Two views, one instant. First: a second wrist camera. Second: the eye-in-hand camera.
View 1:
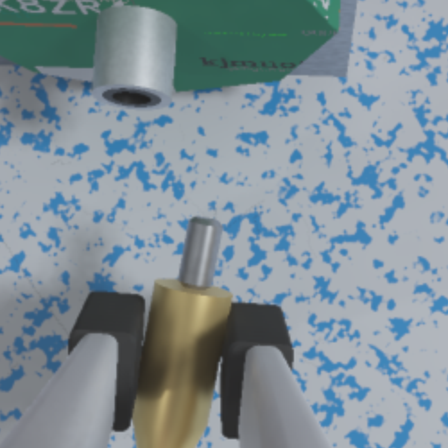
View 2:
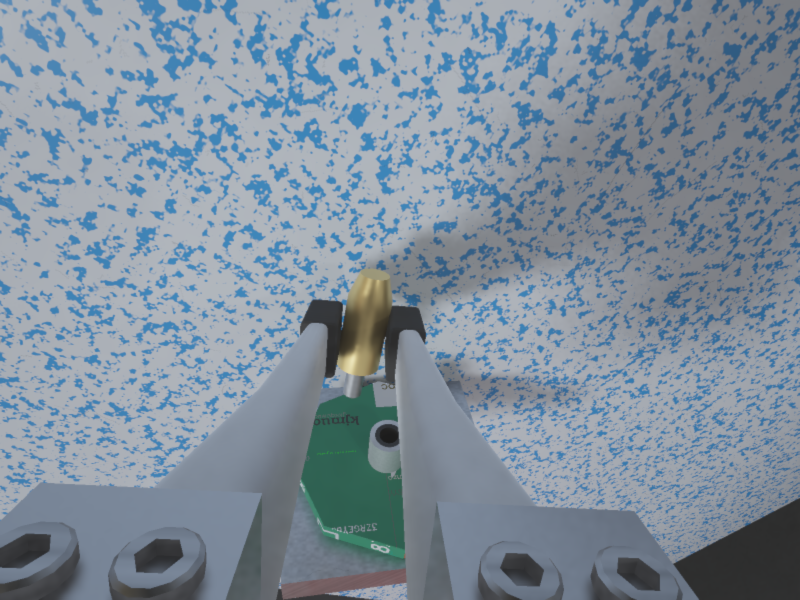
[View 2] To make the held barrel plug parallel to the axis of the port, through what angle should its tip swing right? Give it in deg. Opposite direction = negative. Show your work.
Tip at (351, 394)
30 mm back along its center line: (368, 305)
If it were straight, that would be at (355, 318)
The difference has a component of 11.9 px right
At about 3.71 px/mm, that's 11.9 / 3.71 = 3.2 mm
Its back end leans asin(3.2 / 30) = 6° that way, so its tip points left
Final answer: 6
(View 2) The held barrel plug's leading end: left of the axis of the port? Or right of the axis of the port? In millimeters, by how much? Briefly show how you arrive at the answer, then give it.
Tip at (351, 394), port at (388, 435)
Gap along the axis ≈ 17.7 mm
Pushed straight in, it lands at (349, 430)
Its miss has a component of 39.3 px left
Scale that way ≈ 3.07 px/mm
Offset = 39.3 / 3.07 = 12.8 mm
Final answer: Left, 12.8 mm
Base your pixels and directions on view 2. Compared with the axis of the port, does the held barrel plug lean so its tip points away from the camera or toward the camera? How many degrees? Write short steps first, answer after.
Tip at (351, 394)
30 mm back along its center line: (368, 305)
If it were straight, that would be at (355, 318)
The difference has a component of 17.4 px away from the camera
At about 2.36 px/mm, that's 17.4 / 2.36 = 7.4 mm
Its back end leans asin(7.4 / 30) = 14° that way, so its tip points toward the camera
Final answer: Toward, 14°
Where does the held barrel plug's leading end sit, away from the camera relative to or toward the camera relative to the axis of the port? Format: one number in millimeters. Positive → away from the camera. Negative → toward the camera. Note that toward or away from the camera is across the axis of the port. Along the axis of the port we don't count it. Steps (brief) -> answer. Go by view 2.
View 2: tip at (351, 394), port at (388, 435)
View 1: tip at (206, 218), port at (131, 97)
Let g be the gap along the axis, d the offset away from view 2's camera, and s the offset to the right in view 2
s ≈ -12.8 mm
In view 2 it looks 10.3 mm out along the axis: 0.59 g + 0.81 d + 0.06 s = 10.3
In view 1 it looks 17.0 mm out along the axis: 0.96 g + 0.3 d + 0.01 s = 17.0
Solving: g = 17.6 mm, d = 0.9 mm
Final answer: 0.9
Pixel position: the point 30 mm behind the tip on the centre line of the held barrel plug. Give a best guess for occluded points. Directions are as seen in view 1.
(172, 402)
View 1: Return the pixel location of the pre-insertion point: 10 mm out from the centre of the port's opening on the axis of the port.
(127, 161)
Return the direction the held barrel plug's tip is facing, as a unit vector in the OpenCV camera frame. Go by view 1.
[0.19, -0.97, -0.15]
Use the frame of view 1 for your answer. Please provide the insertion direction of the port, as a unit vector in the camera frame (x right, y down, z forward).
[0.06, -0.99, 0.08]
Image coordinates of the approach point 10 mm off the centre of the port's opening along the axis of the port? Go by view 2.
(391, 415)
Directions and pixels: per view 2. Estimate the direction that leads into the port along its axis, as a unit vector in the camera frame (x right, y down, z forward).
[-0.09, 0.79, 0.61]
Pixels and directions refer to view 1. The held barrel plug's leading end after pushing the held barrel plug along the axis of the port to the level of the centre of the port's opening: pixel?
(214, 106)
